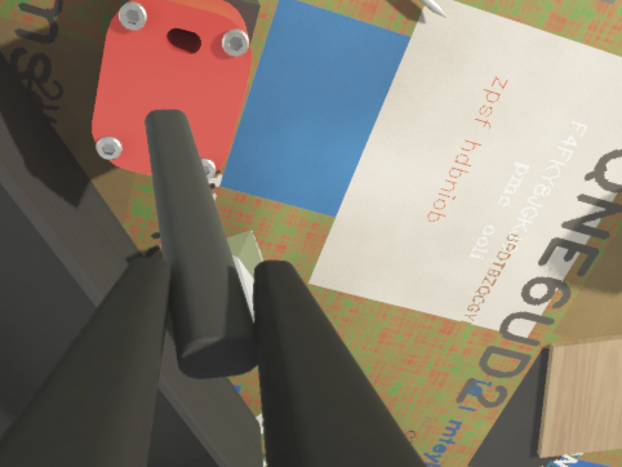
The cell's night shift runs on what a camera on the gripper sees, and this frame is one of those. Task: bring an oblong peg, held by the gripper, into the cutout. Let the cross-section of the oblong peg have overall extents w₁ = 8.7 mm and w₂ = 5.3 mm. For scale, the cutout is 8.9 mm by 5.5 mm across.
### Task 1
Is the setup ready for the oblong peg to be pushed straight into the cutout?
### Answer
No. Tilt the oblong peg's rear end 9° left and 3° up in the image, pivoting on its tip. Roll it 12° clockwise, as seen from its rear end. Move the oblong peg 2 mm right and 9 mm up in the image. Then guide it straight in.
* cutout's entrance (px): (183, 41)
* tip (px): (166, 121)
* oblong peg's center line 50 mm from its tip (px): (197, 257)
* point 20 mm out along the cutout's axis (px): (178, 58)
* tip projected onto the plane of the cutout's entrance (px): (177, 78)
